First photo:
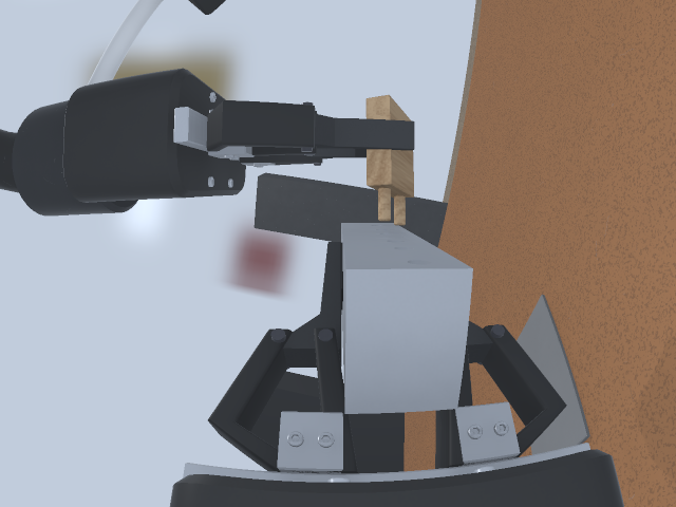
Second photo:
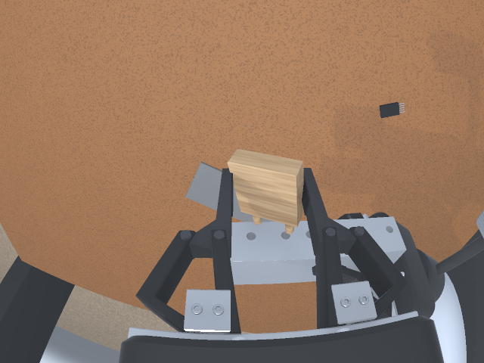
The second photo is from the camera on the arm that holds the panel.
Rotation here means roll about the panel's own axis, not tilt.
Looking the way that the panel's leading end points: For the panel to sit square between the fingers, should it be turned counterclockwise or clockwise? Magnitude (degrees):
27° counterclockwise
